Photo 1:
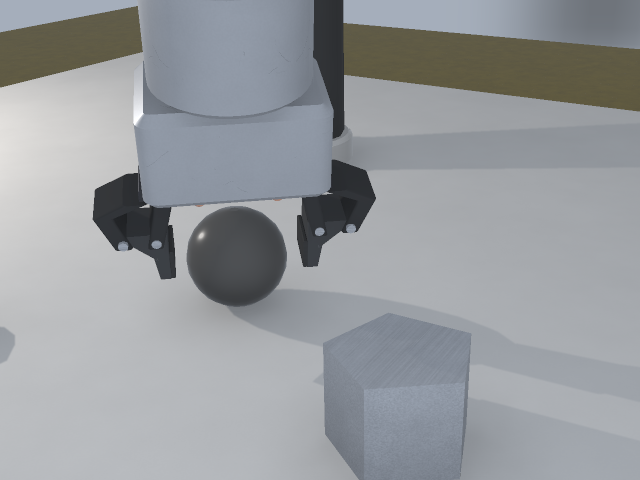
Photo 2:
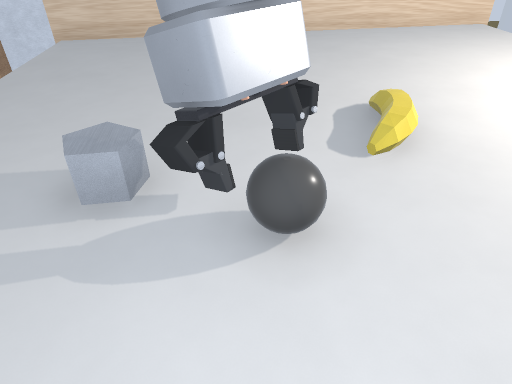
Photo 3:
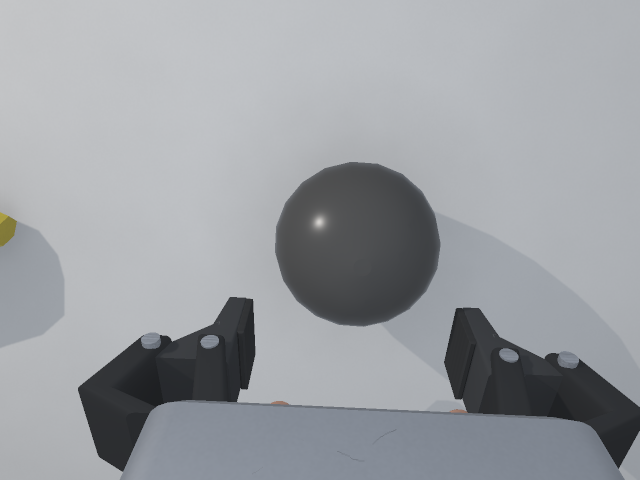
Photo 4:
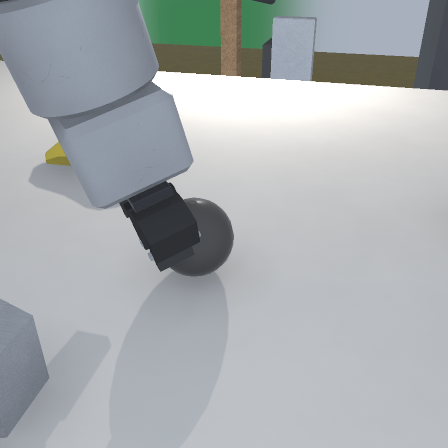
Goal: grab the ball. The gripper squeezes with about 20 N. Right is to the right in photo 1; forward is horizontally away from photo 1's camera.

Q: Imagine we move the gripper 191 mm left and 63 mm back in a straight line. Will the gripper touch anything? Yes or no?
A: Yes
